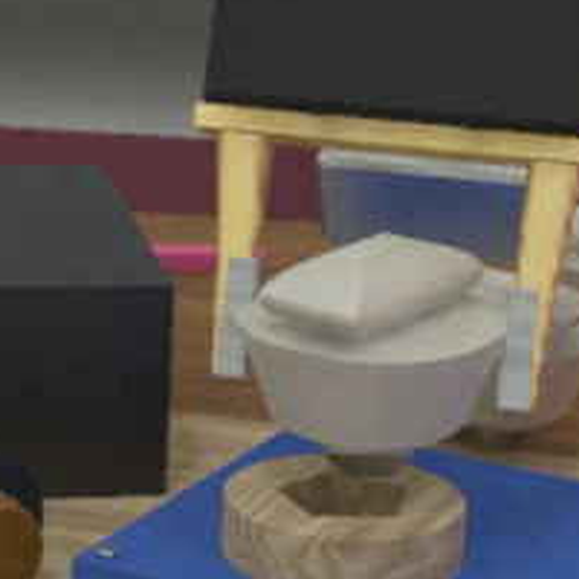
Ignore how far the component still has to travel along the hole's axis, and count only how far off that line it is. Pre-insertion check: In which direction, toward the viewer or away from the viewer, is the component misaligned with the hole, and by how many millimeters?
Away from the viewer, 3.5 mm

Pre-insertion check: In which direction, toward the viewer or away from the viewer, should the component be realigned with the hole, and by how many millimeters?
Toward the viewer, 3.5 mm

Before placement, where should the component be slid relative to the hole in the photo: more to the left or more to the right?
It should be slid more to the left.

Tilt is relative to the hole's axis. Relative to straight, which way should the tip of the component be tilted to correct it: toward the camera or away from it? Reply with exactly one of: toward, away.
toward

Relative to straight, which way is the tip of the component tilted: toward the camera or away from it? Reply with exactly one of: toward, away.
away

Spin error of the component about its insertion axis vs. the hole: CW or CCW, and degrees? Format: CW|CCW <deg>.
CW 10
